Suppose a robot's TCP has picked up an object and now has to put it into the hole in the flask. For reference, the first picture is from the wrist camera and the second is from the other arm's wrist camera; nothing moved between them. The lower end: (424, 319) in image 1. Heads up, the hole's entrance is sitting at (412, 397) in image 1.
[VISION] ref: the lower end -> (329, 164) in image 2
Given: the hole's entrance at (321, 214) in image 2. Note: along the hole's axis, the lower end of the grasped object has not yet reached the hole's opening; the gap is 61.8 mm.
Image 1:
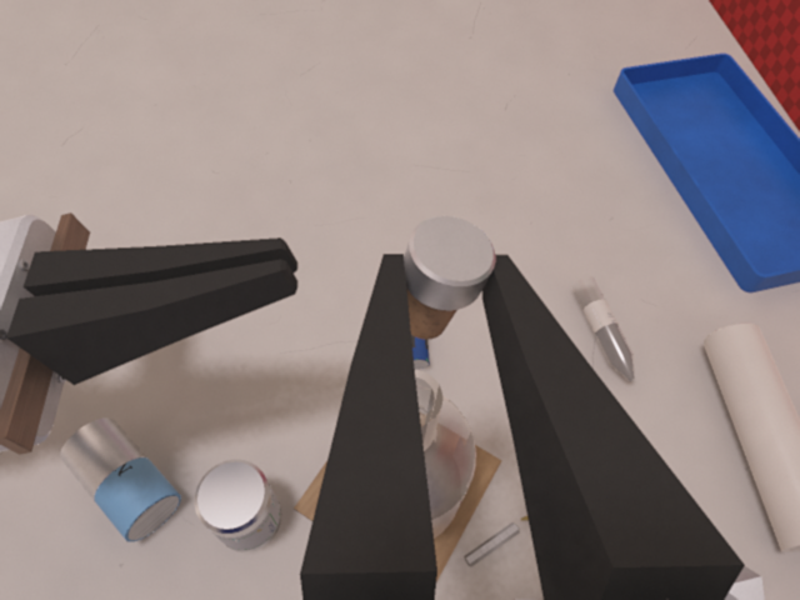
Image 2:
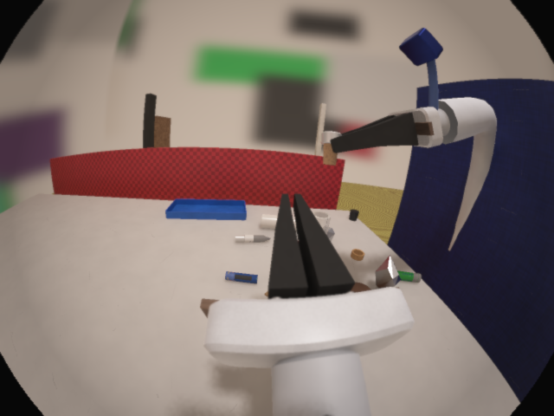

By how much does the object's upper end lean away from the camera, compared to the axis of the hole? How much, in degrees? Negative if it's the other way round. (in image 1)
3
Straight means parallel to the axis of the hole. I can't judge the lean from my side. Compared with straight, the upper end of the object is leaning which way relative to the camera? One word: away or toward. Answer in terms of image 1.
away
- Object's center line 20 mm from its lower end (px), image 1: (439, 283)
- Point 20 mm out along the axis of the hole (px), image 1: (415, 375)
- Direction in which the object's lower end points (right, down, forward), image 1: [-0.18, 0.55, 0.82]
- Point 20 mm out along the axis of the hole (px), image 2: (324, 199)
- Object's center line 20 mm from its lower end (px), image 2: (330, 147)
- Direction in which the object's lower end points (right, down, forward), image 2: [-0.07, 0.98, 0.20]
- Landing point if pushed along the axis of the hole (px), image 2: (321, 214)
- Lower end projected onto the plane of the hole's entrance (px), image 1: (413, 397)
